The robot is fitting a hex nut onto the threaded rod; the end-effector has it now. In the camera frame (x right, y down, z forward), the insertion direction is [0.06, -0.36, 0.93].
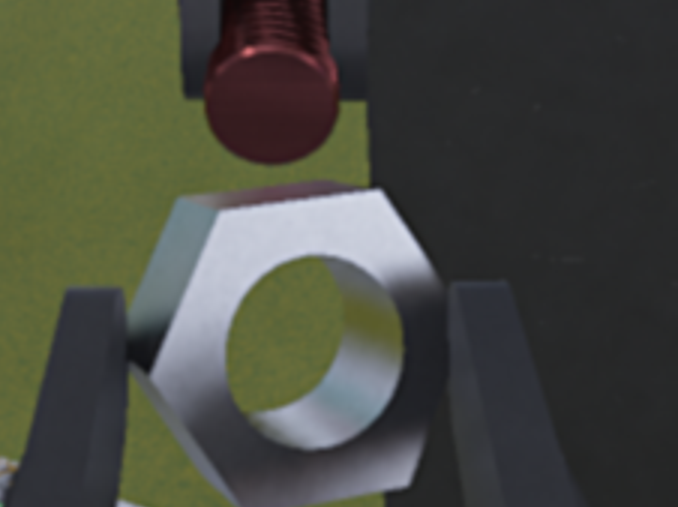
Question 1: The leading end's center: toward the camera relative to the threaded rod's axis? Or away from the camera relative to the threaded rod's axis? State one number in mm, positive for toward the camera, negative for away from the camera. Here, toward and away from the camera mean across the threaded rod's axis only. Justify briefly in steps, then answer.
Leading end at (263, 323), threaded rod at (271, 108)
Gap along the axis ≈ 32.0 mm
Pushed straight on, it lands at (270, 155)
Its miss has a component of 46.5 px away from the camera
Scale that way ≈ 7.76 px/mm
Offset = 46.5 / 7.76 = 6.0 mm
Answer: -6.0
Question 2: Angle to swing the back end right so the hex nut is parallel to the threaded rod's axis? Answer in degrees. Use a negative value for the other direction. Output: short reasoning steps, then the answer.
Leading end at (263, 323)
10 mm back along its center line: (300, 342)
If it were straight, that would be at (260, 391)
The difference has a component of 37.8 px right
At about 11.3 px/mm, that's 37.8 / 11.3 = 3.3 mm
Its back end leans asin(3.3 / 10) = 19° that way, so its leading end points left
Answer: -19
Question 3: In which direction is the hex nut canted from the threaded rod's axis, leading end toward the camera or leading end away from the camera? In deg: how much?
27 deg away
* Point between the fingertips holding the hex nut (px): (286, 322)
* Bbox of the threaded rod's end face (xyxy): [207, 51, 334, 164]
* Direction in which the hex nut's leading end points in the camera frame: [-0.30, 0.08, 0.95]
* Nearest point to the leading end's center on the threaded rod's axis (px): (264, 269)
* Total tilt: 33 deg
